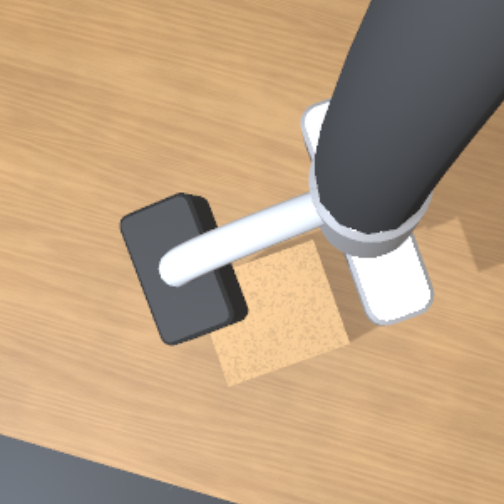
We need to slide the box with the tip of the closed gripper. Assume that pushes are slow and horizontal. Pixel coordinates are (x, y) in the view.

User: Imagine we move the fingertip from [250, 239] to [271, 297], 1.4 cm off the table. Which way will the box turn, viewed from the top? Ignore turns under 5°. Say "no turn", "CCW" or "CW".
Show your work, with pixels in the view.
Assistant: In the view, it goes mostly down.
The center of mass is at [275, 314].
The push's line passes through the center of mass.
Pushing down, through the center of mass, slides it with almost no turn.
Answer: no turn
